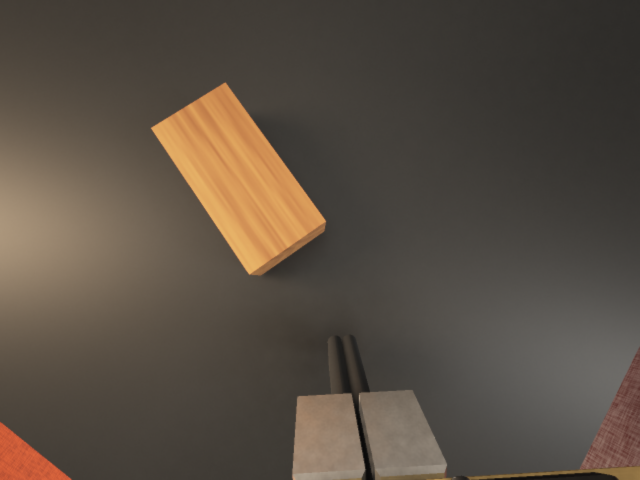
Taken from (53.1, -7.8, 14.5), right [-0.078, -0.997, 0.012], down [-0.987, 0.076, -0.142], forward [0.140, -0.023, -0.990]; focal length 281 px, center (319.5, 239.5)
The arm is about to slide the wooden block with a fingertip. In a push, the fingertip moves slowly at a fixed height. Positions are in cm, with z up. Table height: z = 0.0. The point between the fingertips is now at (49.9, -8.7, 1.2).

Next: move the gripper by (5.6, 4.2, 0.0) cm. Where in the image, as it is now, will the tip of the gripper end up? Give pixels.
(243, 235)

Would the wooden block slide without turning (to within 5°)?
No.

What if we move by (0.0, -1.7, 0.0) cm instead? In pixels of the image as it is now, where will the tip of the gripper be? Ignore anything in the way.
(379, 346)
